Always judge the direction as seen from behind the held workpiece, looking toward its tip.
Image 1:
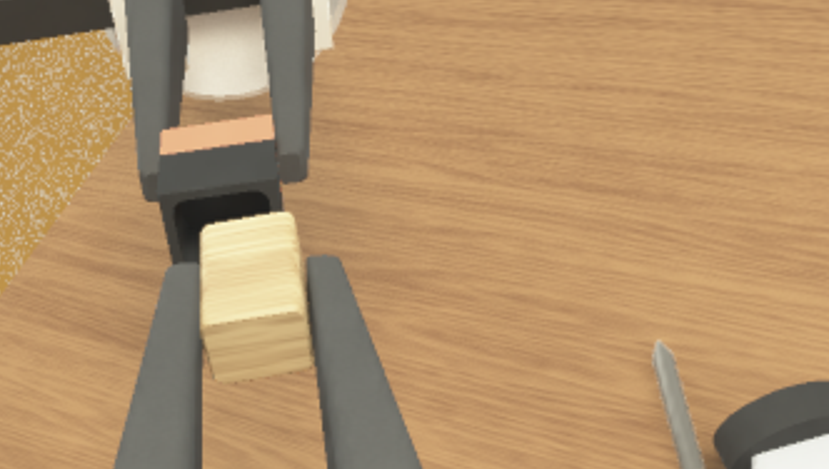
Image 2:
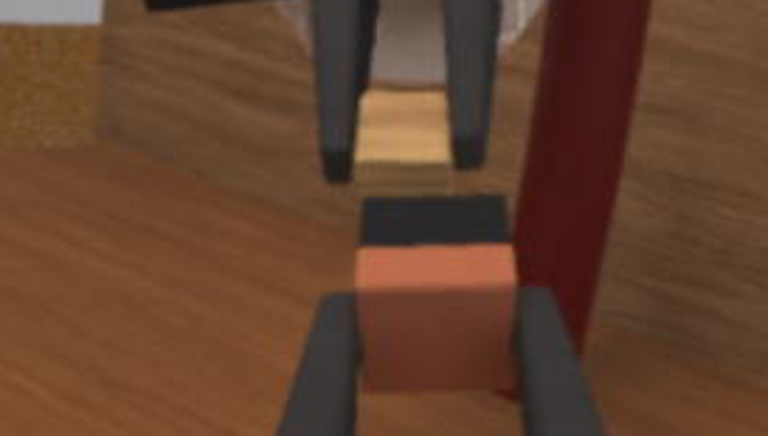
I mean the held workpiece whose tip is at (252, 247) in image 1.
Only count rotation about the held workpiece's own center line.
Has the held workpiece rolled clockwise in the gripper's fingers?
No
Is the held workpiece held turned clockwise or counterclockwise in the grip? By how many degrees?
8° counterclockwise
